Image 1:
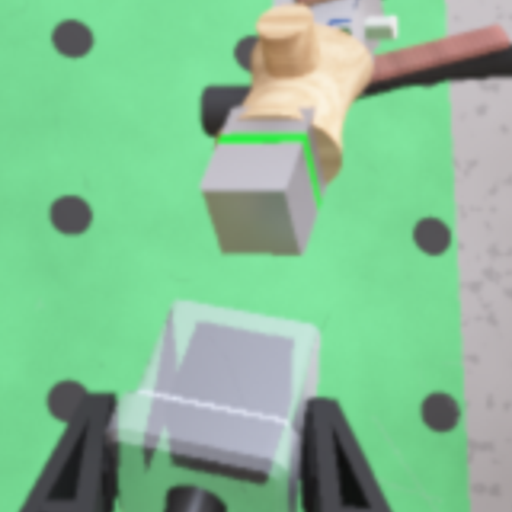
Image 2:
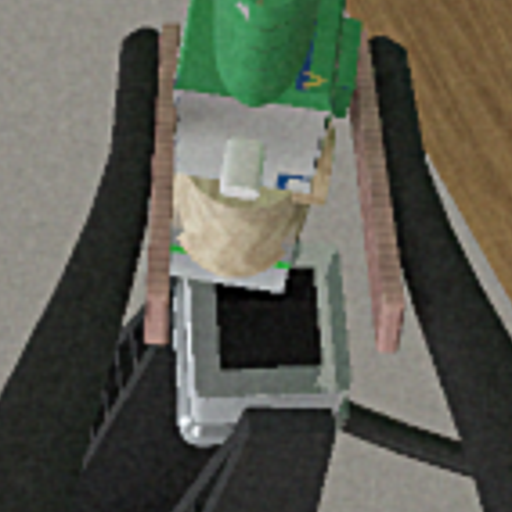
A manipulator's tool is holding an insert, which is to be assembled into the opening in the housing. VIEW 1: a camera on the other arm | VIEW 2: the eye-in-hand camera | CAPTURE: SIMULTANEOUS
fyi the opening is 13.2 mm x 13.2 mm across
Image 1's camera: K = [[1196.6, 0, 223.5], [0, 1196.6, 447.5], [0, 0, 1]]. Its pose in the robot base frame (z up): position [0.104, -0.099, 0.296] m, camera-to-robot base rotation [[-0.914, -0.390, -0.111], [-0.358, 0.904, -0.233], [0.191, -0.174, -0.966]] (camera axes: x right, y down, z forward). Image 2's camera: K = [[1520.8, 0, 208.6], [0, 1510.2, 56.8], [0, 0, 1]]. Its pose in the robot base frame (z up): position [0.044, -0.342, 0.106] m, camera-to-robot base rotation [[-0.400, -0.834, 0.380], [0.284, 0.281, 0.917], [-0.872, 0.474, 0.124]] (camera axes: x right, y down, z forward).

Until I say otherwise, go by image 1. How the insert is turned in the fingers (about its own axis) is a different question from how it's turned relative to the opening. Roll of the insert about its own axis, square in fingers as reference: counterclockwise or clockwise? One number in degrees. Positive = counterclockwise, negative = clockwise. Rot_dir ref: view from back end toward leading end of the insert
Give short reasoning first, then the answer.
Across its leading end, its midline runs from [211, 222] to [292, 224]
Square in the fingers, that would run from [210, 219] to [293, 228]
So it's rolled about 7° clockwise
Answer: -7
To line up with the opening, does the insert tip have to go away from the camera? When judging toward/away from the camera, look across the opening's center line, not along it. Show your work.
Image 1: leading end at [251, 223], opening at [246, 361]
Image 2: leading end at [234, 233], opening at [268, 317]
Let g be the gap along the axis, d the offset away from image 1's camera, and s the offset to the right in image 1
s ≈ -5.8 mm
In image 1 it looks 18.9 mm out along the axis: 0.79 g - 0.61 d - 0.01 s = 18.9
In image 2 it looks -6.2 mm across the axis (right is positive): 0.85 d + 0.53 s = -6.2
Solving: g = 21.0 mm, d = -3.7 mm
Answer: Yes
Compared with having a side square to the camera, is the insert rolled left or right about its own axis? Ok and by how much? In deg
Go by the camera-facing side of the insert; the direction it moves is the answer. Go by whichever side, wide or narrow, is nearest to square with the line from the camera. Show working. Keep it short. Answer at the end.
Across its leading end, its midline runs from [211, 222] to [292, 224]
Square to the camera, that would run from [211, 208] to [291, 238]
So it's rolled about 28° left
Answer: Left, 28 deg
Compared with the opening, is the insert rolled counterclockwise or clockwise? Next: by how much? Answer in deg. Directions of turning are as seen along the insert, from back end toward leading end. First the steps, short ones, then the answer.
Across its leading end, its midline runs from [211, 222] to [292, 224]
Matched to the opening, that would run from [210, 216] to [293, 230]
So it's rolled about 12° clockwise
Answer: Clockwise, 12 deg
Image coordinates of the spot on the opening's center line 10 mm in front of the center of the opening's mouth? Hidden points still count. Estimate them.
[264, 308]
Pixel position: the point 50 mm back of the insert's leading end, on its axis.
[328, 17]
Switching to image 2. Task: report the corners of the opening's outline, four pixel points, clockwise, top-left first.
[214, 271], [314, 266], [323, 365], [219, 370]
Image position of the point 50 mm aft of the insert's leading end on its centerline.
[260, 52]
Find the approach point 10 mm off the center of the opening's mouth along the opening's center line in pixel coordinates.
[273, 296]
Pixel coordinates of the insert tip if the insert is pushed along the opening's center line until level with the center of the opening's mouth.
[226, 284]
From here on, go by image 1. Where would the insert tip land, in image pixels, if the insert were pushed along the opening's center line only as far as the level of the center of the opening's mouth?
[211, 330]
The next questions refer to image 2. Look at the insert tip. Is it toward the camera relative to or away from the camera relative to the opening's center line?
Away
